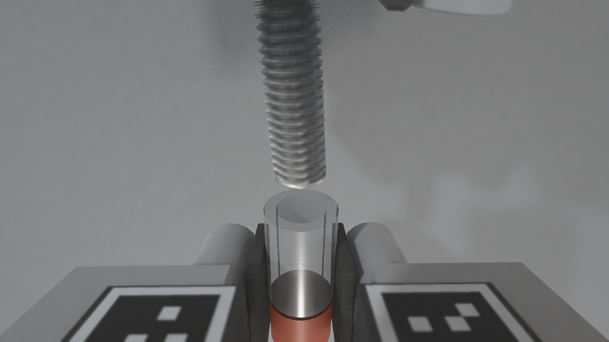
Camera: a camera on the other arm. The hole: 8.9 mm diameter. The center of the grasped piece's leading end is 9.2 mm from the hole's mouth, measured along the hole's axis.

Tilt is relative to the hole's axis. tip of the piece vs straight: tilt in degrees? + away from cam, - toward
+2.1°
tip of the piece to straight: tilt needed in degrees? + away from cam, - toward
-2.1°
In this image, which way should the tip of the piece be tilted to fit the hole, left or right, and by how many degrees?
Left, 4.0 degrees
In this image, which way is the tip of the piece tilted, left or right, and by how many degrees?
Right, 4.0 degrees
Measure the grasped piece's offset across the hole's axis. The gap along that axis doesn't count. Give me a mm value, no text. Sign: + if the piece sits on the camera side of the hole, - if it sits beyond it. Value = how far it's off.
4.9
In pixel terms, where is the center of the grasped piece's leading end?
[300, 175]
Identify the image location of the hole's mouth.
[301, 208]
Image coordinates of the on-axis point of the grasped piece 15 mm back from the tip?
[292, 74]
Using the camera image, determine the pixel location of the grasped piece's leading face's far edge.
[300, 163]
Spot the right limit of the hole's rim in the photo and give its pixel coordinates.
[326, 208]
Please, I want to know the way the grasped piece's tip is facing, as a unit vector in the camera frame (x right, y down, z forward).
[0.06, 0.86, 0.50]
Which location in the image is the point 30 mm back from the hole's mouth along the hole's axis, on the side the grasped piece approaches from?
[301, 21]
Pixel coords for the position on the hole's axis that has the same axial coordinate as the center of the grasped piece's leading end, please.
[301, 161]
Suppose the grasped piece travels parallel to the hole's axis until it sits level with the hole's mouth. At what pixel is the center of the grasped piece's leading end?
[300, 225]
